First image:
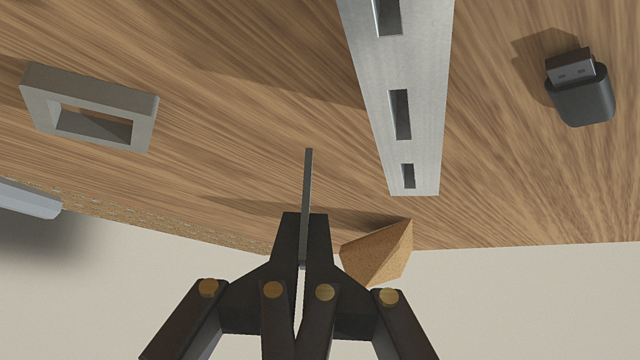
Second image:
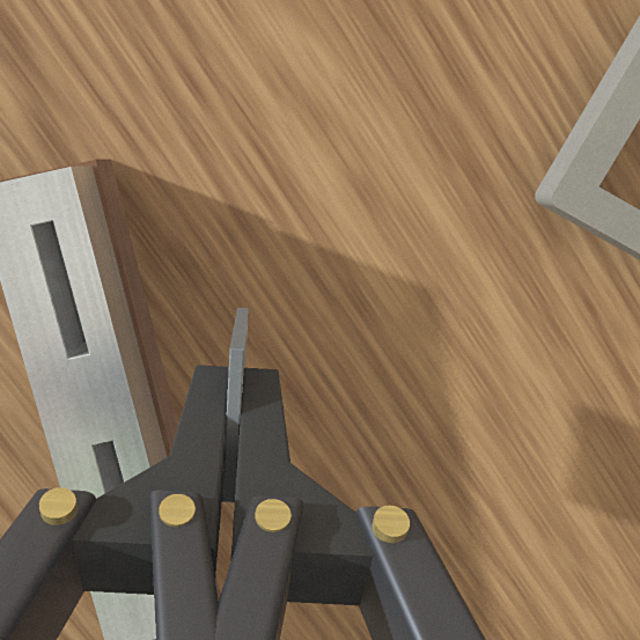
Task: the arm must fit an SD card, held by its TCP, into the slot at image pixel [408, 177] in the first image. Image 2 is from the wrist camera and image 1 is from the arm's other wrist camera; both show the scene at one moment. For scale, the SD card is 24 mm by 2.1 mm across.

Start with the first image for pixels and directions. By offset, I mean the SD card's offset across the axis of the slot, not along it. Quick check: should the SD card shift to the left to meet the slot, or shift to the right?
It should shift to the right.
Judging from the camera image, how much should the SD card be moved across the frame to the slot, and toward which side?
32.8 mm toward the right
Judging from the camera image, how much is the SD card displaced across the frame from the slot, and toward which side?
32.8 mm toward the left
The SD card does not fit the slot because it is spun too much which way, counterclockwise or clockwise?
clockwise
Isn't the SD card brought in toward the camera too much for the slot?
Yes
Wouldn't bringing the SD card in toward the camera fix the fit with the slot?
No
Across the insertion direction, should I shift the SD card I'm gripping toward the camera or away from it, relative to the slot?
I should shift it away from the camera.
